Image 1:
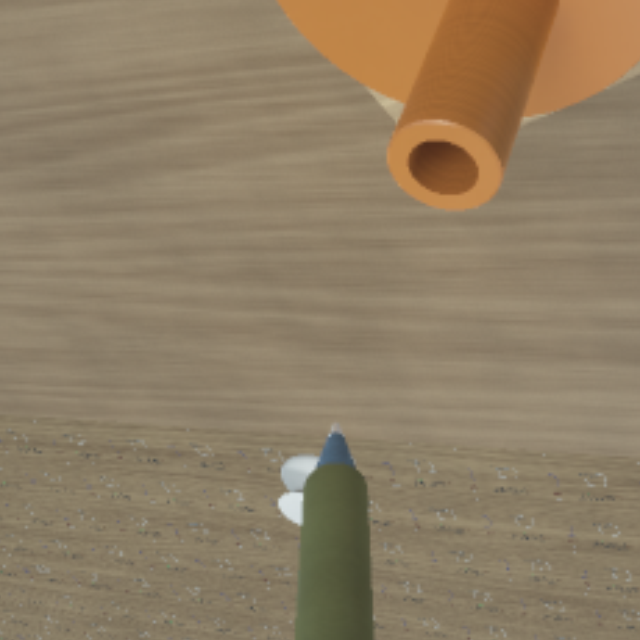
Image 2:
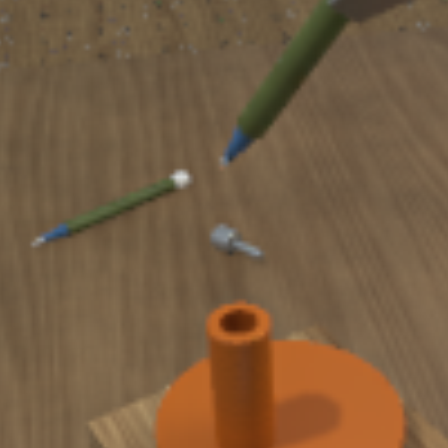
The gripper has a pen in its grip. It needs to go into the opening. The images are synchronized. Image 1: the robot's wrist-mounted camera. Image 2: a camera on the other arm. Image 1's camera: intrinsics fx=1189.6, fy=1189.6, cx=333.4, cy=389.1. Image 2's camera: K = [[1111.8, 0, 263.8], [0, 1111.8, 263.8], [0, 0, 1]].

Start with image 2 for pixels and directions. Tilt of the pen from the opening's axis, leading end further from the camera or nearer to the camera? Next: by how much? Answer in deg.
Further, 24°
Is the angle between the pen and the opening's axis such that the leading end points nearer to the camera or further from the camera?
Further
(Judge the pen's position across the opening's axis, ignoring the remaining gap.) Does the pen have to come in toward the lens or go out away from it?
in
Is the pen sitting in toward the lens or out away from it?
out
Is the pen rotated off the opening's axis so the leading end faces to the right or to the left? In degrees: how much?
Left, 26°
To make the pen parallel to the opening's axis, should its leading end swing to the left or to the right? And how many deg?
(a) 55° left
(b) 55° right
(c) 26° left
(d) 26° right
d
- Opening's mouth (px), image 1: (443, 168)
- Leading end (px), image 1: (336, 424)
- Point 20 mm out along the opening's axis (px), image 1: (407, 263)
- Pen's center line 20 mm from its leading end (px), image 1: (335, 499)
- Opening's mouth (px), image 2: (238, 322)
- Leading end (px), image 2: (221, 168)
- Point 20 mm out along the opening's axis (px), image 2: (234, 262)
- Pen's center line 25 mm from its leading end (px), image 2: (263, 109)
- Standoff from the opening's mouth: 48 mm
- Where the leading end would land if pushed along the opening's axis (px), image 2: (231, 316)
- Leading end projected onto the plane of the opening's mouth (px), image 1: (429, 177)
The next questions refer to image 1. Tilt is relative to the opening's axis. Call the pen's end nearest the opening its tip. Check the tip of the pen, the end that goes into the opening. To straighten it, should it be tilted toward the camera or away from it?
Toward the camera
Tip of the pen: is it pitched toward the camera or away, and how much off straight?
Away, 34°
